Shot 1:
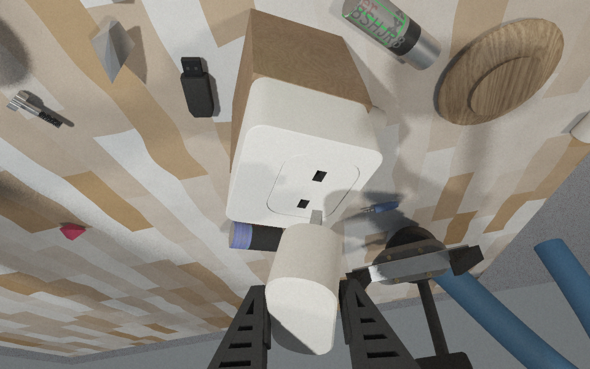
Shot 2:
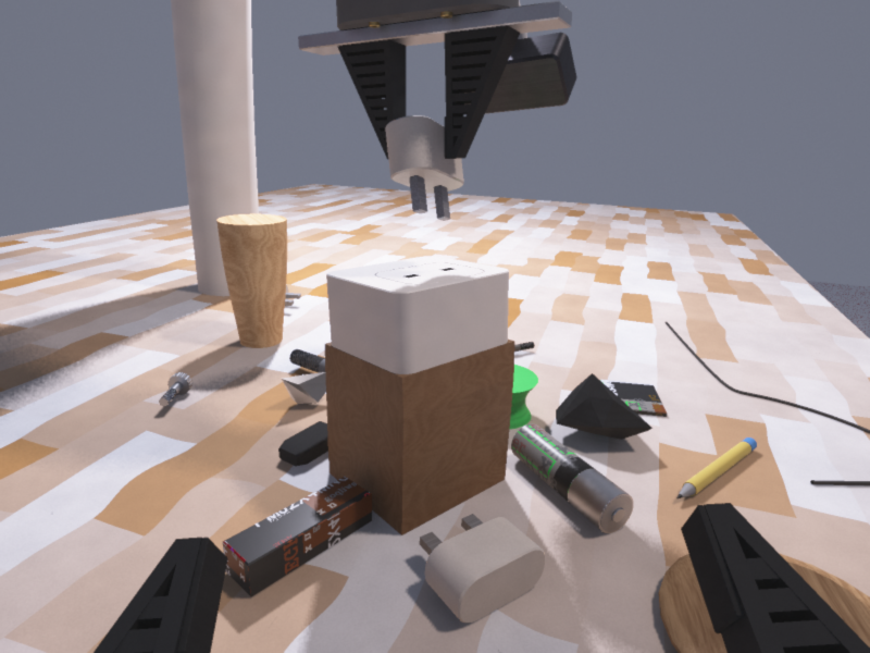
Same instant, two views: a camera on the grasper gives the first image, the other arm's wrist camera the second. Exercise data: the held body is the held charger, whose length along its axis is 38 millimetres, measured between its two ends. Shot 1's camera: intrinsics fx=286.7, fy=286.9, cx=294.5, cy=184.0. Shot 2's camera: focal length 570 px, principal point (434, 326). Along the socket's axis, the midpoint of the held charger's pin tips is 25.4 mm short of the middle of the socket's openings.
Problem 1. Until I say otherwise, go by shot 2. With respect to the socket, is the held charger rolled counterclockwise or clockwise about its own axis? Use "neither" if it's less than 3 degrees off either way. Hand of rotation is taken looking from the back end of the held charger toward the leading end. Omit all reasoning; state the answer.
Counterclockwise
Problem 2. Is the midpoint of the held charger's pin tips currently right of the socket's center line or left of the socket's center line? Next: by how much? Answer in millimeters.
1.6 mm right
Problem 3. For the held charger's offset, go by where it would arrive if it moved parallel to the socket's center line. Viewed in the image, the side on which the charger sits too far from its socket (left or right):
Right
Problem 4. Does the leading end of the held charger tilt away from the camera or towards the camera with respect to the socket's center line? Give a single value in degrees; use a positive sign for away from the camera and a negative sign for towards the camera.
-18.4
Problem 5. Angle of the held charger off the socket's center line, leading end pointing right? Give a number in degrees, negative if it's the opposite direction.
5.0
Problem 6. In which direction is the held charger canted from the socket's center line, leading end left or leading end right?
Right
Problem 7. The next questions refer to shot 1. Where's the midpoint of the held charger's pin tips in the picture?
(317, 234)
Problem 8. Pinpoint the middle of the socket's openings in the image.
(310, 190)
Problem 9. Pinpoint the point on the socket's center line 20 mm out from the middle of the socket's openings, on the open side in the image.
(314, 226)
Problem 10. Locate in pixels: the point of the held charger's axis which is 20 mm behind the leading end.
(309, 274)
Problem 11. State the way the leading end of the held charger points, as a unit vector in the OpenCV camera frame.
[0.19, -0.59, 0.79]
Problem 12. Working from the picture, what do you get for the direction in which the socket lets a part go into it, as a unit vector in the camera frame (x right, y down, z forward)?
[-0.04, -0.76, 0.64]
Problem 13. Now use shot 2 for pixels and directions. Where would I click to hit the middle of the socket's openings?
(430, 272)
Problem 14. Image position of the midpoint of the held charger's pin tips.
(432, 216)
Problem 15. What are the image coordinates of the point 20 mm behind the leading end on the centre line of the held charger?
(427, 172)
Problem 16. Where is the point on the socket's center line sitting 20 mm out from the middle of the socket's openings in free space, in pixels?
(429, 228)
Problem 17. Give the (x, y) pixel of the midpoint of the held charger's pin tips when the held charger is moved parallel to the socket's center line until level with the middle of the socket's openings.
(433, 271)
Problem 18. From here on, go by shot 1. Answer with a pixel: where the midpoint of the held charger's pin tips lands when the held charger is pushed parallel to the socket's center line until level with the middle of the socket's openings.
(312, 187)
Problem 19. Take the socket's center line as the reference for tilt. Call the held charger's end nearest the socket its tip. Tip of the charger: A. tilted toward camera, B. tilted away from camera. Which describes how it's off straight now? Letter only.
B
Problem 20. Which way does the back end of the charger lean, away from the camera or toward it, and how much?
Toward the camera, 14.8 degrees.
